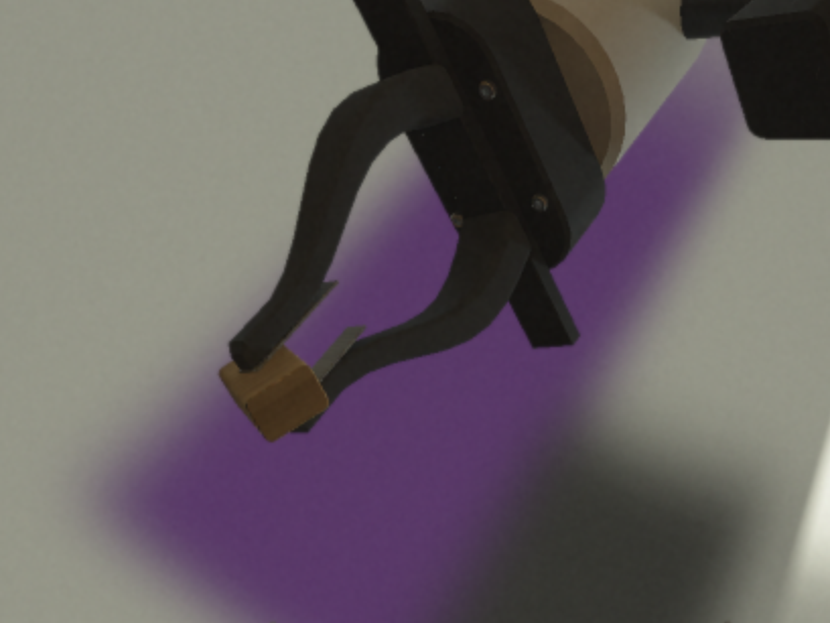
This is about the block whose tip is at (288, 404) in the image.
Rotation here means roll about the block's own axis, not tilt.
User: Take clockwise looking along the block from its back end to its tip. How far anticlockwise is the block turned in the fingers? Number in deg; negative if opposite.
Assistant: 5

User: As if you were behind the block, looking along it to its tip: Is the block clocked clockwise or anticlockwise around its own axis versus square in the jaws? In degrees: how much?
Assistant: 5 degrees anticlockwise

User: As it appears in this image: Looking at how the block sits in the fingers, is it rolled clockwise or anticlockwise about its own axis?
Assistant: clockwise
